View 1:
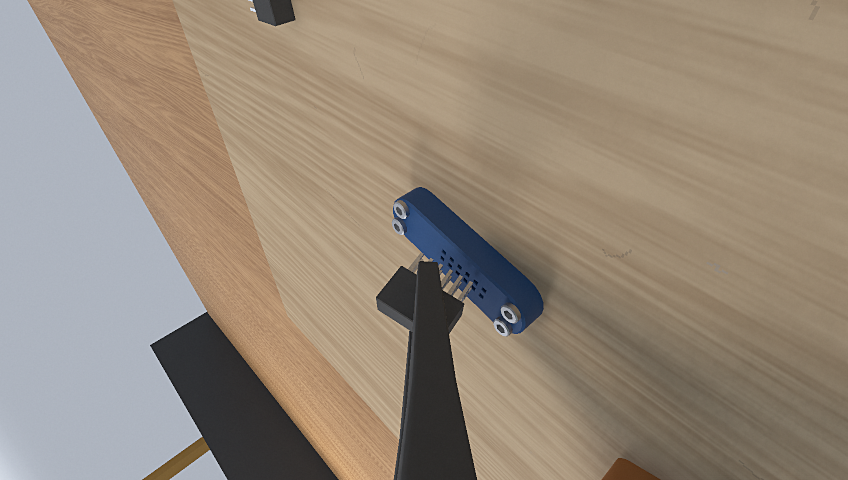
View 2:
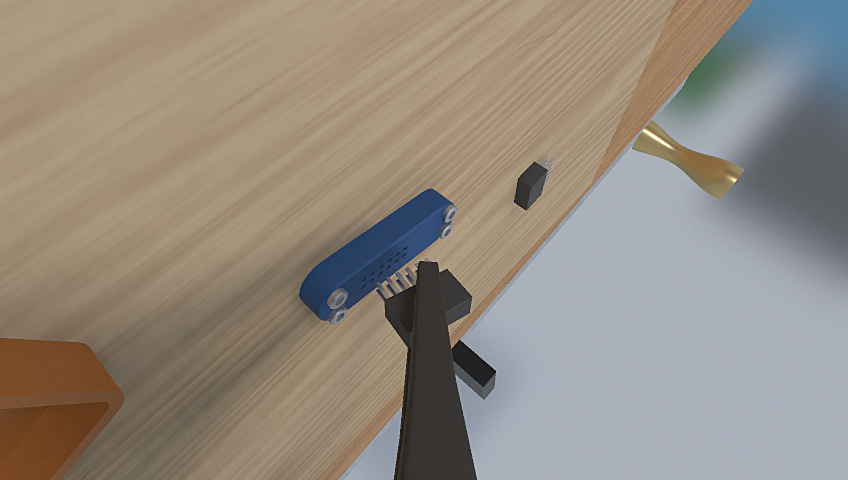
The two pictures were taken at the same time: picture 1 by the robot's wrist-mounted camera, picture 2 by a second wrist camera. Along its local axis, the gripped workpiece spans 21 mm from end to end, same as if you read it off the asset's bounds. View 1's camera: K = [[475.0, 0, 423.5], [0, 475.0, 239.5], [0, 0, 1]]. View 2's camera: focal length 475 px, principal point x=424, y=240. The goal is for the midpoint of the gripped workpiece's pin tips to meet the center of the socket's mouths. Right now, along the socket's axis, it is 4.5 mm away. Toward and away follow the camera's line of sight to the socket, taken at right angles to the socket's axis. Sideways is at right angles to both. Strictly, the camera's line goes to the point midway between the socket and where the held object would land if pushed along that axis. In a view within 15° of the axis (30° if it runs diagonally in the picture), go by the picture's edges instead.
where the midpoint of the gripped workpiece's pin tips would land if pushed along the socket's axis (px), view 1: x=456, y=263
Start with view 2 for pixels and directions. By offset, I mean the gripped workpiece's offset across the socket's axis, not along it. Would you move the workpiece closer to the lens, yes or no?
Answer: Yes
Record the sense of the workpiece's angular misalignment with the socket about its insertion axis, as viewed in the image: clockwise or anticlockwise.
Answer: anticlockwise
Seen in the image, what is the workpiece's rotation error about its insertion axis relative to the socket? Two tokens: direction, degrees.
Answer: anticlockwise 1.8
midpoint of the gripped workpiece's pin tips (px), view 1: x=446, y=270
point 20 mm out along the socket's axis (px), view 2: x=433, y=309
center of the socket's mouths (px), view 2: x=385, y=267
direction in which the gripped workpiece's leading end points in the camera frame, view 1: [0.55, -0.69, 0.46]
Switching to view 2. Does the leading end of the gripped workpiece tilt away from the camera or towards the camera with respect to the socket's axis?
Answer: away
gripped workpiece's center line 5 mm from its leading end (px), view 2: x=410, y=285
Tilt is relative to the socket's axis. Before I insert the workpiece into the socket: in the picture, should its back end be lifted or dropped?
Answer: Lifted
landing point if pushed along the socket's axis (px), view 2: x=391, y=265
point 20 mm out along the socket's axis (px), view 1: x=414, y=309
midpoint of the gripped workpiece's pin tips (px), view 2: x=402, y=274
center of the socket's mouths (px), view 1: x=462, y=273
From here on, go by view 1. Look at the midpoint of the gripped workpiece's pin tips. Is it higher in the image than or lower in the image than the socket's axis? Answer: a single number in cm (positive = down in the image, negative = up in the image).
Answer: -0.37
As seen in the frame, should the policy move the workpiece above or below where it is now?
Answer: Below
